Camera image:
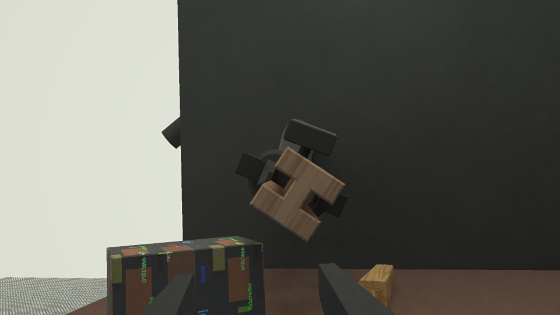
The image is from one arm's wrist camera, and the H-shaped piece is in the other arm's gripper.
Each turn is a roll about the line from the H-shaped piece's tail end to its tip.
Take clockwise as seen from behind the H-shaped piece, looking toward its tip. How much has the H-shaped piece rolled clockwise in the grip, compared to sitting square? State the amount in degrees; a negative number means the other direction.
-10
